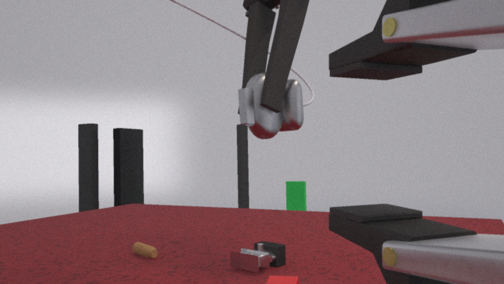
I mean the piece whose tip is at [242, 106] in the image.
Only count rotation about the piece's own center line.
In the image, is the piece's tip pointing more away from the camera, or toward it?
toward
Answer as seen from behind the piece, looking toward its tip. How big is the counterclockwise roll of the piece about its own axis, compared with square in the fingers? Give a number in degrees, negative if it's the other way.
+8
